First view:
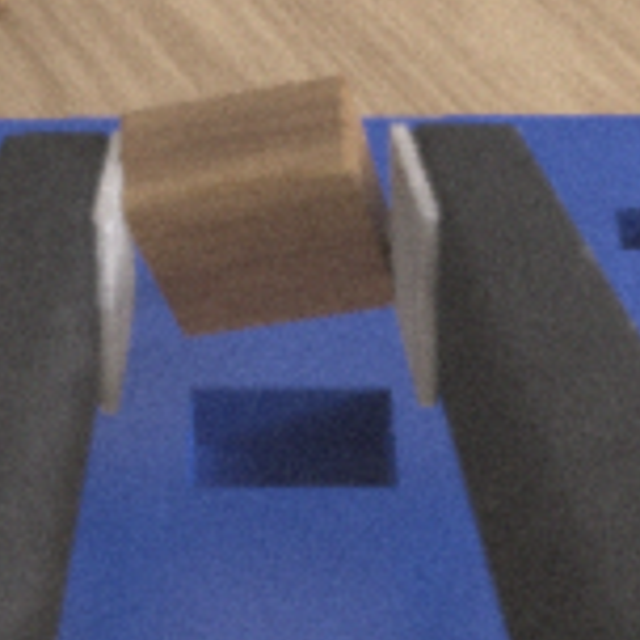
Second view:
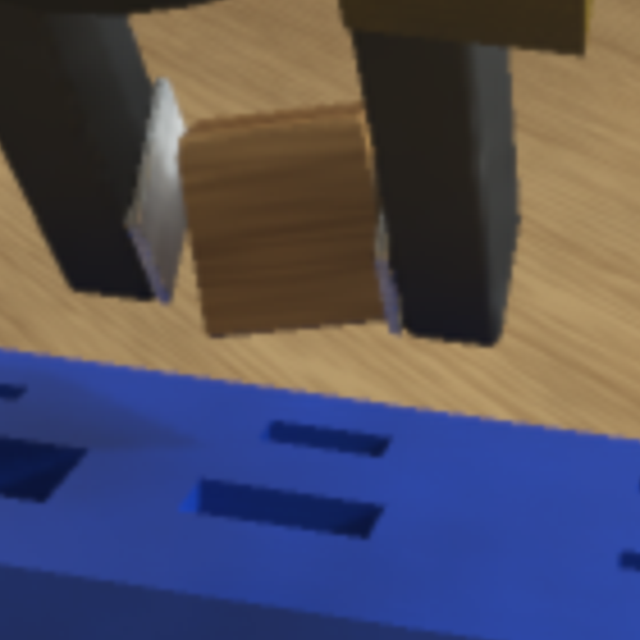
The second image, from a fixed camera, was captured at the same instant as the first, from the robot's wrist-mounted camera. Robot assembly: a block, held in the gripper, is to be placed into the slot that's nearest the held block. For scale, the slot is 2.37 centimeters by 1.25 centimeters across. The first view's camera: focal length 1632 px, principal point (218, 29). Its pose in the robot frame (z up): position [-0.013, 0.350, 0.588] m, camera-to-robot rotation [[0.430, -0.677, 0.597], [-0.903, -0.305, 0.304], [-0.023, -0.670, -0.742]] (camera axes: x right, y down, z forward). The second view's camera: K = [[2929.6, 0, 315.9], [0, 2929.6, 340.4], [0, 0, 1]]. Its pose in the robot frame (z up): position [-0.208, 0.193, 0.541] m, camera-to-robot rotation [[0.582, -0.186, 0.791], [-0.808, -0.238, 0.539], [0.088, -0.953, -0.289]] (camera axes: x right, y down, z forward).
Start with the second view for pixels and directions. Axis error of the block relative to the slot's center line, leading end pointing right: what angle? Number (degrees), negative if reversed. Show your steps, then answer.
Leading end at (306, 318)
20 mm back along its center line: (282, 160)
If it were straight, that would be at (320, 160)
The difference has a component of 38.4 px left
At about 8.26 px/mm, that's 38.4 / 8.26 = 4.6 mm
Its top leans asin(4.6 / 20) = 13° that way, so its leading end points right
Answer: 13
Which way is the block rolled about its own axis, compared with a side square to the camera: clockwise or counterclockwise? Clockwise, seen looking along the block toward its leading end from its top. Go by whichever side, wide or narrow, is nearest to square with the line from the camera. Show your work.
Across its leading end, its midline runs from (221, 327) to (392, 309)
Square to the camera, that would run from (219, 331) to (393, 305)
So it's rolled about 12° clockwise
Answer: clockwise
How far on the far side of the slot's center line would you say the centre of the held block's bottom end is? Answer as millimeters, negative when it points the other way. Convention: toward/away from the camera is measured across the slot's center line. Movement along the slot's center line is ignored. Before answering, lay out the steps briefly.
The second view: leading end at (306, 318), slot at (282, 508)
The first view: leading end at (289, 277), slot at (291, 436)
Let g be the gap along the axis, d the offset away from the second view's camera, and s the offset to the right in the second view
s ≈ 0.9 mm
In the second view it looks 23.4 mm out along the axis: 0.94 g + 0.34 d = 23.4
In the first view it looks 16.4 mm out along the axis: 0.47 g + 0.86 d + 0.18 s = 16.4
Solving: g = 22.5 mm, d = 6.6 mm
Answer: 6.6
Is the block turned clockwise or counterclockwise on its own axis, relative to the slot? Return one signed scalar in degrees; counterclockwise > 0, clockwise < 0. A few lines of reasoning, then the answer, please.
Across its leading end, its midline runs from (221, 327) to (392, 309)
Matched to the slot, that would run from (221, 326) to (392, 310)
So it's rolled about 1° counterclockwise
Answer: 1
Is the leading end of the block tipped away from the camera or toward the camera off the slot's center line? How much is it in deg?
toward, 2°
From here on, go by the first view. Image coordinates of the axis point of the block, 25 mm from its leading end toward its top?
(231, 137)
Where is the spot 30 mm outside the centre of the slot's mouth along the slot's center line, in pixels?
(294, 291)
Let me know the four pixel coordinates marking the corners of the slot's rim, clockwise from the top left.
(189, 387), (391, 387), (398, 487), (186, 487)
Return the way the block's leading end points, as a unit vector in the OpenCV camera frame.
[0.26, 0.64, 0.72]
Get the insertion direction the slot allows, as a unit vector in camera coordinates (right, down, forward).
[0.02, 0.67, 0.74]
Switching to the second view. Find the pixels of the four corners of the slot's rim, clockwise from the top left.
(200, 478), (385, 505), (368, 539), (176, 510)
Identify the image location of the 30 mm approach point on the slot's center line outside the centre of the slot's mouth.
(303, 273)
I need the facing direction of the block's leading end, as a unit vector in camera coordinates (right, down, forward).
[0.15, 0.96, 0.25]
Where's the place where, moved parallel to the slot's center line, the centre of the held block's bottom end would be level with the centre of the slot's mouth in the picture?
(290, 490)
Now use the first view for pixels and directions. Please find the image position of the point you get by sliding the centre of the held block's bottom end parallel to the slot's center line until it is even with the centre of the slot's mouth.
(288, 385)
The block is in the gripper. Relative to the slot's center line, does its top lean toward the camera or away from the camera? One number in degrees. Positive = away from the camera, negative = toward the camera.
-1
